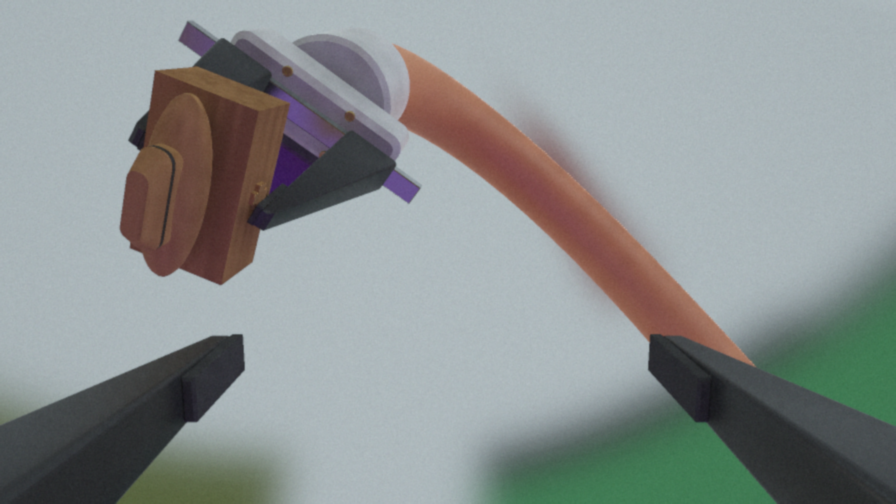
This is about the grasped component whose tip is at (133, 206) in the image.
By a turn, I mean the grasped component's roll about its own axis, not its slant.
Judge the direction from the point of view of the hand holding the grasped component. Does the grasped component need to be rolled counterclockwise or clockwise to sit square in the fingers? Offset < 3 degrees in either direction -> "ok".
counterclockwise

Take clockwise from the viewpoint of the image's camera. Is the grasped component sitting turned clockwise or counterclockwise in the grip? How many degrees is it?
17 degrees counterclockwise

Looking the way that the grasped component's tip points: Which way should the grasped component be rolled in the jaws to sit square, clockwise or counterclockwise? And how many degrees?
17 degrees counterclockwise

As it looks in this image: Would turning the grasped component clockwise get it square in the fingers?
yes
